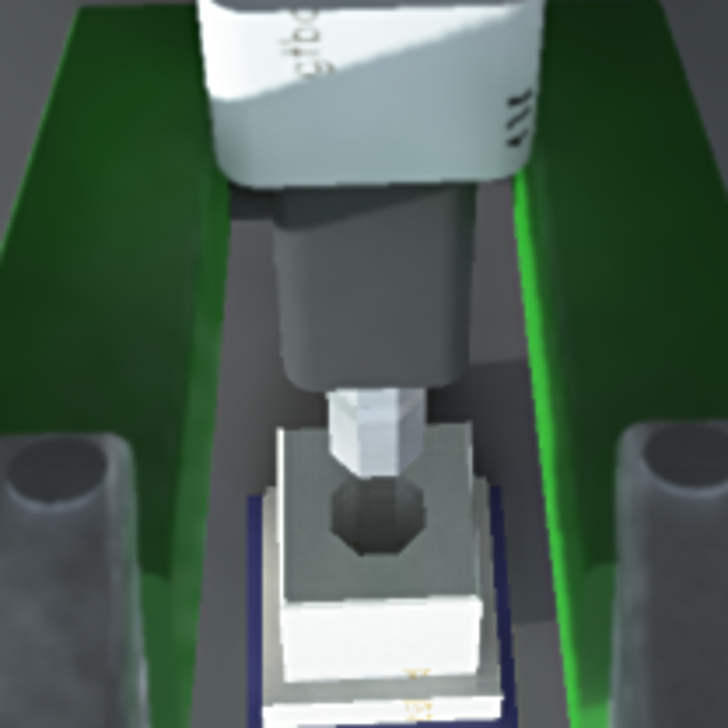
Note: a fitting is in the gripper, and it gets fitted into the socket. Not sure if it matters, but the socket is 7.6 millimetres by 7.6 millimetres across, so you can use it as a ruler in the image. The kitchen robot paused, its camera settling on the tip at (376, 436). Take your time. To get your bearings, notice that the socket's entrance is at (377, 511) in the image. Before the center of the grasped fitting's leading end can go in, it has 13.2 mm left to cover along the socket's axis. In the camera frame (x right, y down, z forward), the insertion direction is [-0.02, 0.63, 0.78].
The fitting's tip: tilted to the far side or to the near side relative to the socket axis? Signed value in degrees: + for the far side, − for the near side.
0
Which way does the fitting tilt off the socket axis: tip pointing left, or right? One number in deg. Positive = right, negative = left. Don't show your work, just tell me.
0
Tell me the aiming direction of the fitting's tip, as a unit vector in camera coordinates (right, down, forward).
[-0.02, 0.63, 0.78]
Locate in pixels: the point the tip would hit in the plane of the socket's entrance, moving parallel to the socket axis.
(377, 513)
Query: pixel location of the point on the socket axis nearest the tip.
(376, 433)
